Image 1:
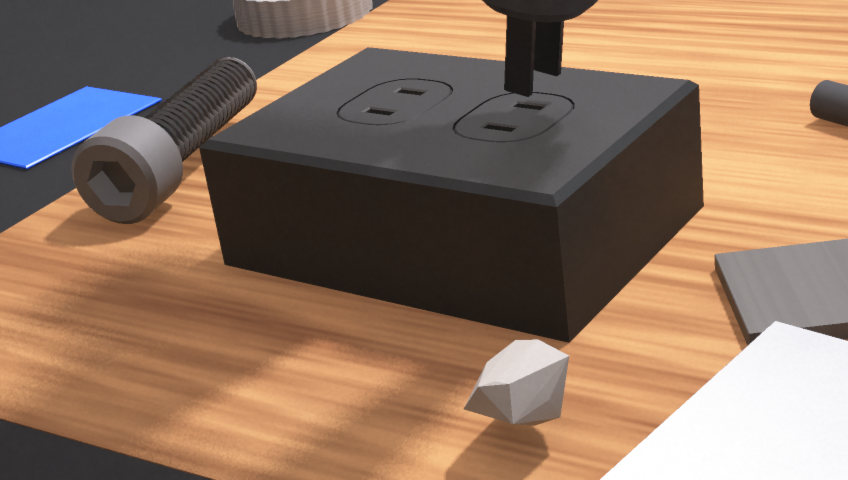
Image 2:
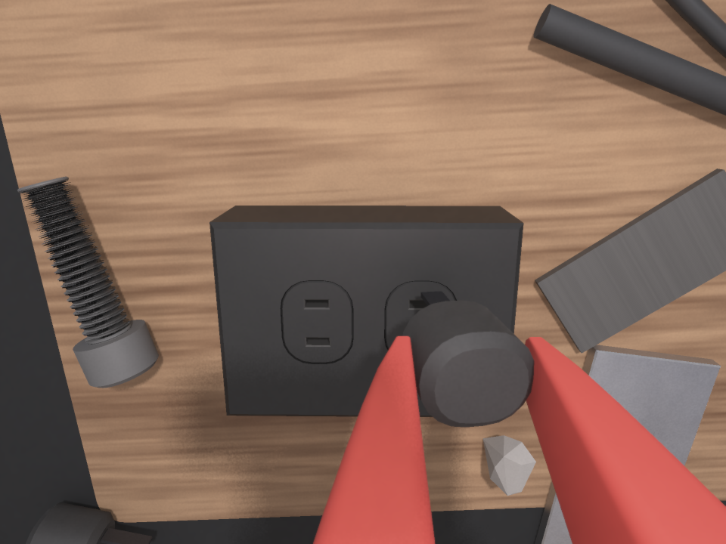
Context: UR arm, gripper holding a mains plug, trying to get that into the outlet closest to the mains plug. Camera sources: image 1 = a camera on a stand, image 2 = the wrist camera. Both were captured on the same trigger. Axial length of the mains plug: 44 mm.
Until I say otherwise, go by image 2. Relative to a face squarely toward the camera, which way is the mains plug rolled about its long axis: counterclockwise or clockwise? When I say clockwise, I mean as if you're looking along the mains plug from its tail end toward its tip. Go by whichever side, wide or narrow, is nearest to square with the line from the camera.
clockwise
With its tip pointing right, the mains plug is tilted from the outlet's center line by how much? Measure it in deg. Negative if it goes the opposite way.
-9
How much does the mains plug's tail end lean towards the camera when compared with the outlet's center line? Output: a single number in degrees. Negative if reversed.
-2
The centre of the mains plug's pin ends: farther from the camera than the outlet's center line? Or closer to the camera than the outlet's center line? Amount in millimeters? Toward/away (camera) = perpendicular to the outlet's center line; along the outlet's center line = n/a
closer, 5 mm
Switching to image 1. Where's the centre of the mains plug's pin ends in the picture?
(532, 83)
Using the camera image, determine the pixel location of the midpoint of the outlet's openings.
(513, 116)
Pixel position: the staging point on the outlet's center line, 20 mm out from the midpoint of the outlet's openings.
(504, 29)
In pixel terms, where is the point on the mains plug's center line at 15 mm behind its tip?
(535, 19)
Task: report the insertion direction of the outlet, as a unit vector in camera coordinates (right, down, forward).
[0.13, 0.89, 0.45]
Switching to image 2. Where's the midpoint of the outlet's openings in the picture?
(420, 323)
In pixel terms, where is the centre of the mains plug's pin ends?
(430, 313)
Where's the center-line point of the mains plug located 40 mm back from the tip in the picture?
(476, 377)
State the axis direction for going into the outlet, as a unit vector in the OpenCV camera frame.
[0.01, -0.29, 0.96]
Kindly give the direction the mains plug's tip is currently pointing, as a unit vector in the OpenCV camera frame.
[-0.14, -0.28, 0.95]
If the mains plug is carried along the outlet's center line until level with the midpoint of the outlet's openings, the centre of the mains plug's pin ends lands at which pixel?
(428, 306)
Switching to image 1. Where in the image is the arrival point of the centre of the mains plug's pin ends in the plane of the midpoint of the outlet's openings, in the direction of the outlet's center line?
(535, 107)
